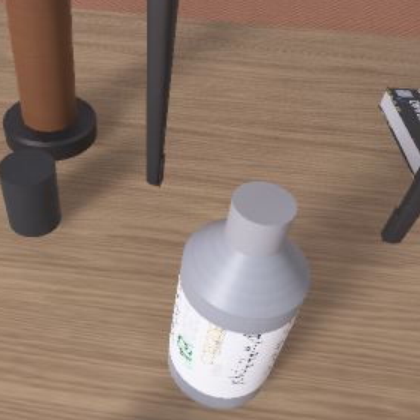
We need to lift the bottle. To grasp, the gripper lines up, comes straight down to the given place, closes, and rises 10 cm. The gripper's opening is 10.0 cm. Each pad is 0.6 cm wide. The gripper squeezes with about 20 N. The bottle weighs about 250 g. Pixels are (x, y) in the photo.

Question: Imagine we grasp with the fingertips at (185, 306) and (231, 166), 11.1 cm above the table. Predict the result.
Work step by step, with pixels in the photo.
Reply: Way in: clear.
The fingers overlap it by 0.3 cm from their tips.
They meet a corner or a slope.
That's too steep for friction to hold.
Answer: It slips out as the fingers close.
